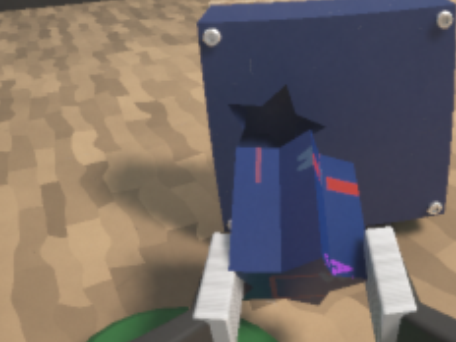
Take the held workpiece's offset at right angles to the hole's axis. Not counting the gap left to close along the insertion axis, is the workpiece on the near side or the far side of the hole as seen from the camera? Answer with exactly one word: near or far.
near
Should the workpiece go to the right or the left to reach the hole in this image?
The left
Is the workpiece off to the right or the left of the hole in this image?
The right
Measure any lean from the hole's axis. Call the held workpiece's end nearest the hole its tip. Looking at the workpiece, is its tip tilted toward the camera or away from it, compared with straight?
toward
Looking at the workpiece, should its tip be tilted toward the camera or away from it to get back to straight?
away
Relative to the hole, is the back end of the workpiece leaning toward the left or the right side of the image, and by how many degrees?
Toward the right side, 3 degrees
